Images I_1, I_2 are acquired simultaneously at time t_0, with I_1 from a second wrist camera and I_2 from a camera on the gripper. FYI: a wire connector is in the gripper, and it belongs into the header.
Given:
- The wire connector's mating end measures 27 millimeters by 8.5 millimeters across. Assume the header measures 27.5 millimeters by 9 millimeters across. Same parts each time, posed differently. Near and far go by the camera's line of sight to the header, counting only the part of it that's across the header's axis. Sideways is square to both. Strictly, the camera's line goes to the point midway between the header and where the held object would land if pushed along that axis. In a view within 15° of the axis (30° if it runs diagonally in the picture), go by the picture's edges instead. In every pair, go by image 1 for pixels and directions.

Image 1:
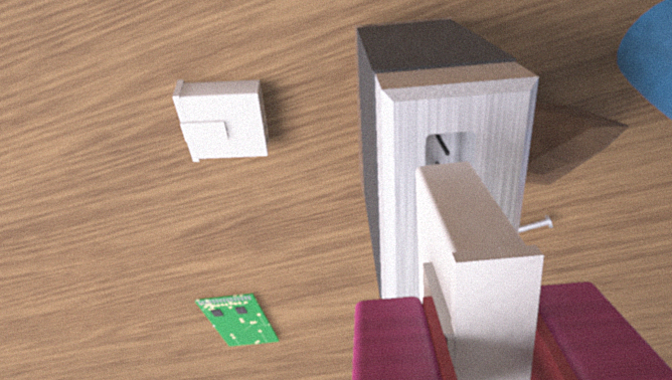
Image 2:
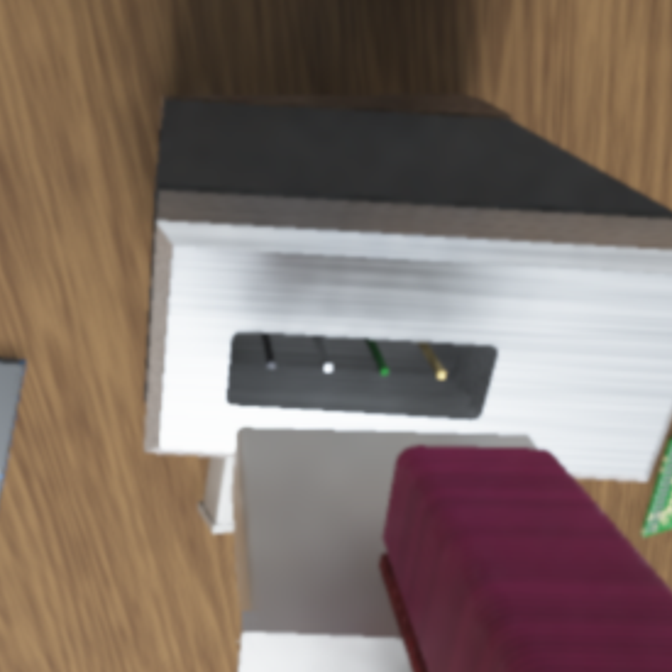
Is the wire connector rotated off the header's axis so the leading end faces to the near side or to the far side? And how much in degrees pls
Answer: 0.5 degrees to the far side
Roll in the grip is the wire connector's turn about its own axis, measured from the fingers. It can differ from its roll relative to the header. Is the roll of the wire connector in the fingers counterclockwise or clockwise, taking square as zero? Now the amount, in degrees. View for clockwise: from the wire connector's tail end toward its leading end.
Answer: 0.1 degrees counterclockwise
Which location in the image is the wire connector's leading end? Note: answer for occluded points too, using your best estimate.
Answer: [443, 235]
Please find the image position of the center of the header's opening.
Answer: [447, 200]
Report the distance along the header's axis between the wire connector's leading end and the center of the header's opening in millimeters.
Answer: 11.9 mm

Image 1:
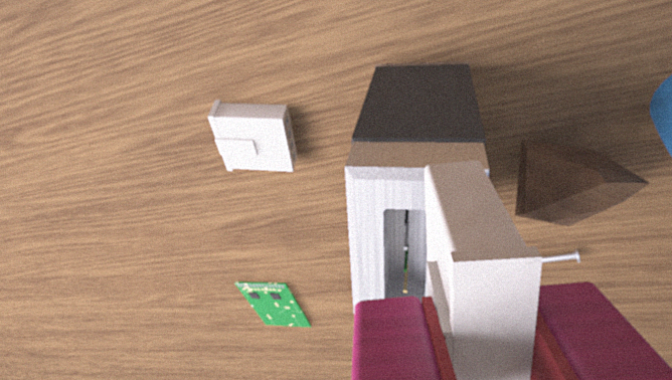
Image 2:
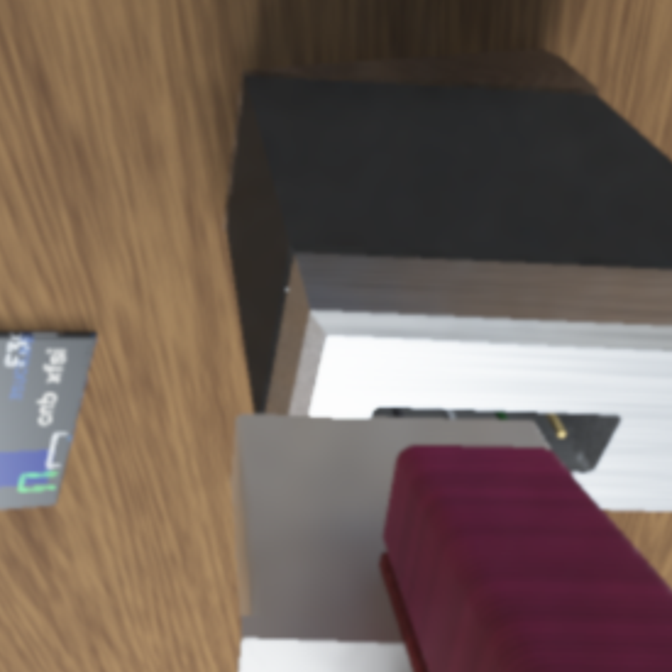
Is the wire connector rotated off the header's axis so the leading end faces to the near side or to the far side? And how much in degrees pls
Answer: 2.9 degrees to the far side
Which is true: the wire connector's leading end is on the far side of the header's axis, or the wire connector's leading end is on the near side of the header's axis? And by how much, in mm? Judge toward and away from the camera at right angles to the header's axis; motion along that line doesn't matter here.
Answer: 16.3 mm to the near side
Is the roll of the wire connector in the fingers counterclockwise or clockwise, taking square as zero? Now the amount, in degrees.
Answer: 0.4 degrees counterclockwise
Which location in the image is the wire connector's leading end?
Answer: [452, 234]
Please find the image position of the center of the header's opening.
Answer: [405, 264]
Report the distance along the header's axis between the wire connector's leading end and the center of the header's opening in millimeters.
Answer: 11.7 mm
